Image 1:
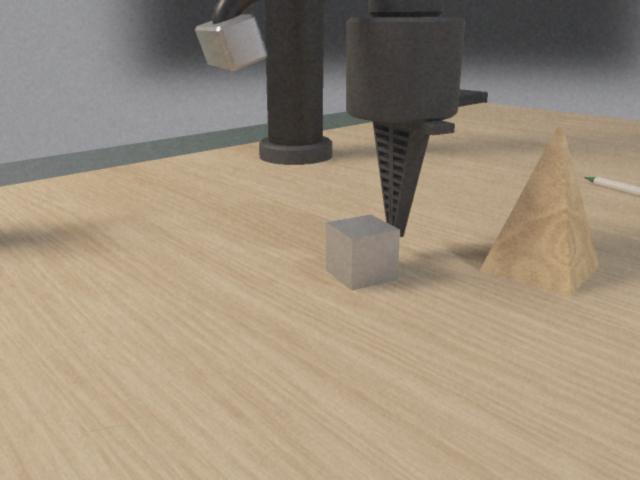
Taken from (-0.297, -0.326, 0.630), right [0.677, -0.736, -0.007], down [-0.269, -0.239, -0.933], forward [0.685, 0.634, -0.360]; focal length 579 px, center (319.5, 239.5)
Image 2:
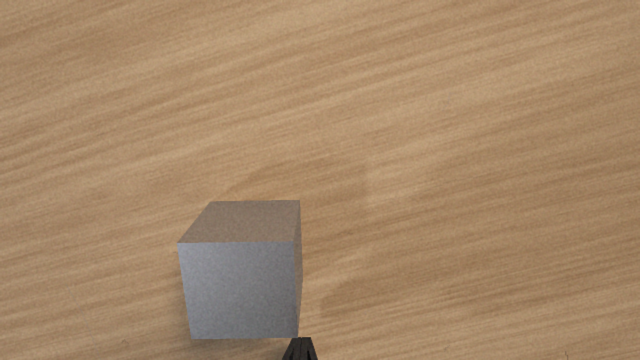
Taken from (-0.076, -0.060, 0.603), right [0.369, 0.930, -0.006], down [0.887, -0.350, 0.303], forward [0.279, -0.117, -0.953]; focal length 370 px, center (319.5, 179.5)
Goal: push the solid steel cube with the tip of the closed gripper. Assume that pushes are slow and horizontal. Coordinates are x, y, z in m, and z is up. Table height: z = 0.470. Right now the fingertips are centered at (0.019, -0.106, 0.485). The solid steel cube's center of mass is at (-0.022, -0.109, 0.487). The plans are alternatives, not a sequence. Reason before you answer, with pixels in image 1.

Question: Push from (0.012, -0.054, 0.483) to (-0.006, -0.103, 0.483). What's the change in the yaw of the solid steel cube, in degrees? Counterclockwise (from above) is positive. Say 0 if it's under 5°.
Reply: Center of mass: (361, 250)
Path: (333, 224) to (369, 247)
Looking along the push, its line passes 0.013 m left of the center of mass.
Pushing on the left turns it clockwise.
Answer: -20

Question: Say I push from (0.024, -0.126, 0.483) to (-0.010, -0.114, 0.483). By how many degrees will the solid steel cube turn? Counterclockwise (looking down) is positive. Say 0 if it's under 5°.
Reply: Center of mass: (361, 250)
Path: (423, 244) to (378, 254)
Looking along the push, its line passes 0.001 m left of the center of mass.
That leaves almost no lever to turn it.
Answer: 0

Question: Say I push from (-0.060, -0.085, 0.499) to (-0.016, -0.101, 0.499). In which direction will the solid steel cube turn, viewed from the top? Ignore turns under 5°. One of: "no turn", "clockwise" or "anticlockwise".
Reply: Center of mass: (361, 250)
Path: (293, 241) to (358, 229)
Looking along the push, its line passes 0.009 m left of the center of mass.
Pushing on the left turns it clockwise.
Answer: clockwise
